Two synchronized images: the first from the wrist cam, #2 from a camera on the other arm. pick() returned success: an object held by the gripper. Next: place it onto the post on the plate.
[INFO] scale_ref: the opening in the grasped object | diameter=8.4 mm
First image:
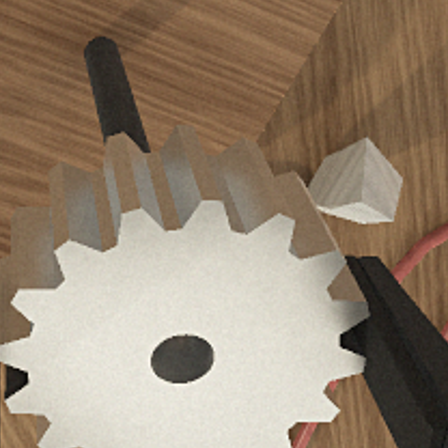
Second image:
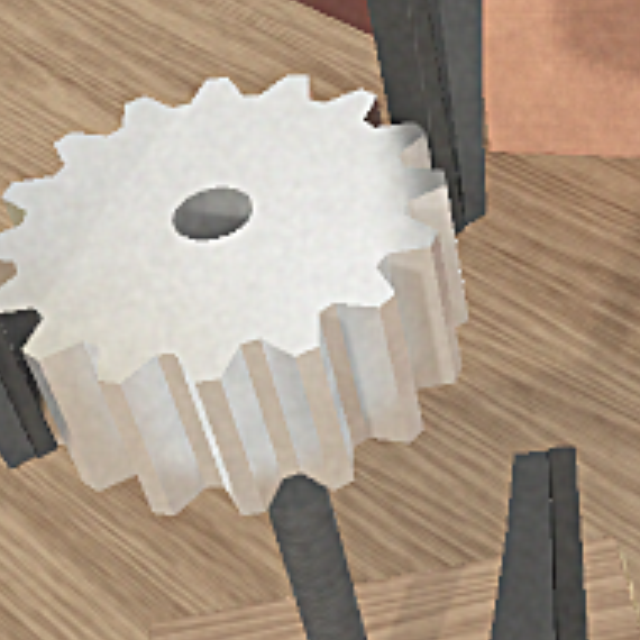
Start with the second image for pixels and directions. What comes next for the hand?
It's lined up and straight, so guide it straight on.

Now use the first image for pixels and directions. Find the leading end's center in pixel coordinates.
(161, 271)

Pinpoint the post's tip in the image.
(138, 189)

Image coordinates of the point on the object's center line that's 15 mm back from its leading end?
(176, 336)

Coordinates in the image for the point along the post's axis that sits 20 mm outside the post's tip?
(156, 255)

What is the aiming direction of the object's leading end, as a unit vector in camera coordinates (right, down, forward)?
[-0.02, -0.52, 0.85]

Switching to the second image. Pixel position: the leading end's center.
(254, 346)

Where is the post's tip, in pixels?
(293, 486)

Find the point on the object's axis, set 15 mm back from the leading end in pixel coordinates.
(223, 247)

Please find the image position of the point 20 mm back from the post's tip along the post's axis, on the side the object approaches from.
(261, 373)

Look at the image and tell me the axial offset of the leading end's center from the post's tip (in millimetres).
24.4 mm

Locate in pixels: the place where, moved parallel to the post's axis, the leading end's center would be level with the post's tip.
(294, 486)

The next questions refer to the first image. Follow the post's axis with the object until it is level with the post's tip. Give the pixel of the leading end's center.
(138, 189)
